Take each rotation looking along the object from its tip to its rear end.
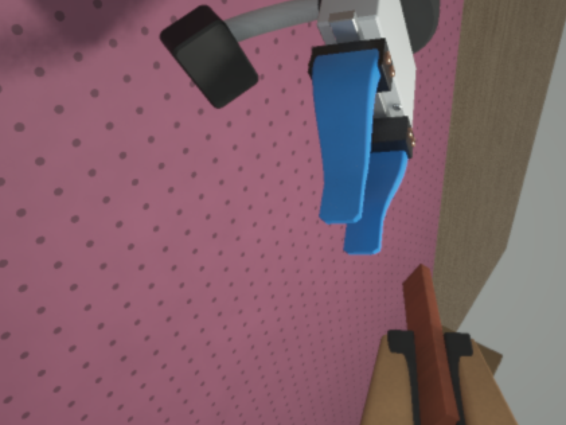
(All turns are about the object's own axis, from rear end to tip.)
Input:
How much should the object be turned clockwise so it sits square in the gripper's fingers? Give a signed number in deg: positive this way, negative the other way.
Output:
32
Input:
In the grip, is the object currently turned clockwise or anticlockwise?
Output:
anticlockwise
